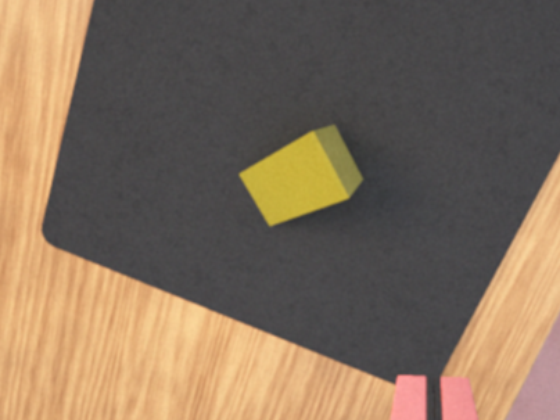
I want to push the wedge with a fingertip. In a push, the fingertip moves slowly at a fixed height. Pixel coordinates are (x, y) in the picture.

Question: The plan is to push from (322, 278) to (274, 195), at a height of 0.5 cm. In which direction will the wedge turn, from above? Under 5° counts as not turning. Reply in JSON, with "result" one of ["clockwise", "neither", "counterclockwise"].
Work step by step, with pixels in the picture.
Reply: In the picture, it goes mostly up.
The center of mass is at (308, 174). Projected to the push's height, it's at (313, 170).
The push's line passes left of the center of mass.
Pushing up, left of the center of mass, turns it clockwise.
Answer: {"result": "clockwise"}
